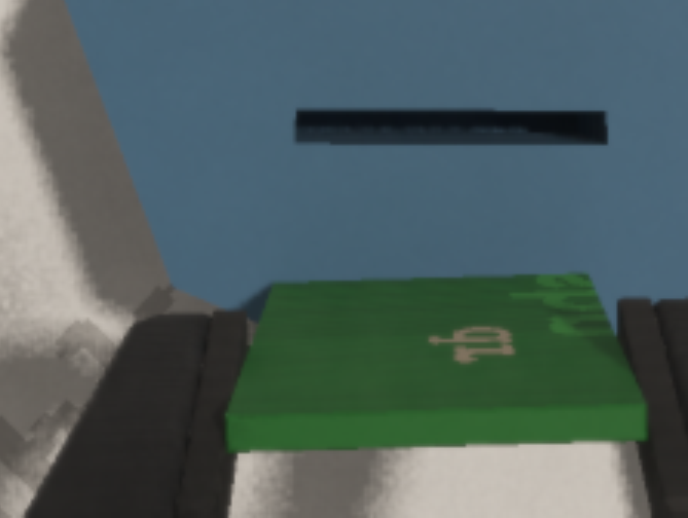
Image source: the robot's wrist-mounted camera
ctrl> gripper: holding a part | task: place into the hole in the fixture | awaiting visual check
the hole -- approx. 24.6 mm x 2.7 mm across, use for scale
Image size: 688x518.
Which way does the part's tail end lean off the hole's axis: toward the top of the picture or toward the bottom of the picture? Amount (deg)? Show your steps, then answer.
Leading end at (431,291)
30 mm back along its center line: (435,418)
If it were straight, that would be at (483,380)
The difference has a component of 37.1 px toward the bottom of the picture
At about 17.9 px/mm, that's 37.1 / 17.9 = 2.1 mm
Its tail end leans asin(2.1 / 30) = 4° that way, so its leading end points toward the top of the picture
=> 4° down
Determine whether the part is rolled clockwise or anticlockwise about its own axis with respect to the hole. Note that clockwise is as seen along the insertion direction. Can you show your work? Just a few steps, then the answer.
Across its leading end, its midline runs from (274,295) to (588,286)
Matched to the hole, that would run from (274,288) to (588,293)
So it's rolled about 3° anticlockwise
=> anticlockwise
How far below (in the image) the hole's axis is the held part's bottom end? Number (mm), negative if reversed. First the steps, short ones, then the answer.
Leading end at (431,291), hole at (452,127)
Gap along the axis ≈ 1.3 mm
Pushed straight in, it lands at (429,288)
Its miss has a component of 160.6 px toward the bottom of the picture
Scale that way ≈ 13.19 px/mm
Offset = 160.6 / 13.19 = 12.2 mm
=> 12.2
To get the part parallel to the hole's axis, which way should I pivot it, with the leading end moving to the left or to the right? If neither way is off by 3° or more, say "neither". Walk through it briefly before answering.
Leading end at (431,291)
30 mm back along its center line: (435,418)
If it were straight, that would be at (483,380)
The difference has a component of 47.7 px to the left
At about 17.08 px/mm, that's 47.7 / 17.08 = 2.8 mm
Its tail end leans asin(2.8 / 30) = 5° that way, so its leading end points to the right
=> left
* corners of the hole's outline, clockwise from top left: (295,109), (606,110), (607,145), (294,144)
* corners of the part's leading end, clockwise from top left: (273,281), (587,272), (589,300), (274,309)
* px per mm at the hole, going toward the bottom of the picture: 13.0
